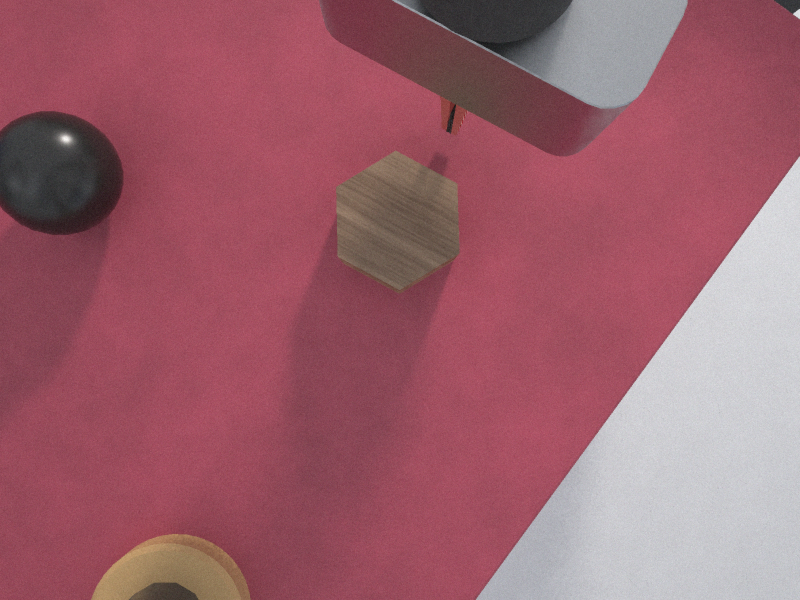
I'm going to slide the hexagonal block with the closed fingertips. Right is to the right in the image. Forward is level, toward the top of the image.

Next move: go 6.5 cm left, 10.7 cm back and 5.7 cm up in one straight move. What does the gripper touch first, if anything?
The hexagonal block
